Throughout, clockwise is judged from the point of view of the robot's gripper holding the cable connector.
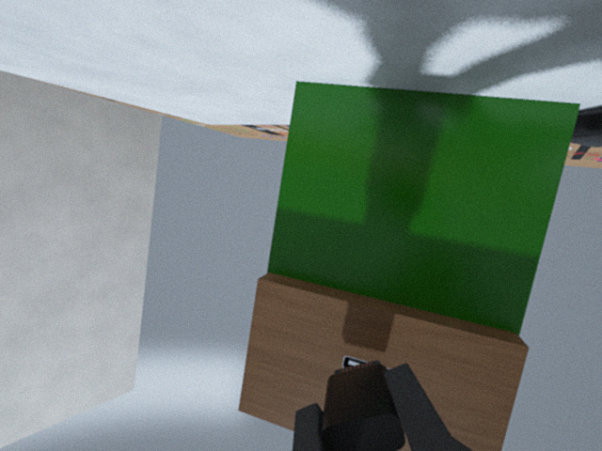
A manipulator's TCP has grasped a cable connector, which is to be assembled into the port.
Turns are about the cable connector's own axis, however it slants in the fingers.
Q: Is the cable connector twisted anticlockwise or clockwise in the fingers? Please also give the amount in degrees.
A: clockwise, 11°
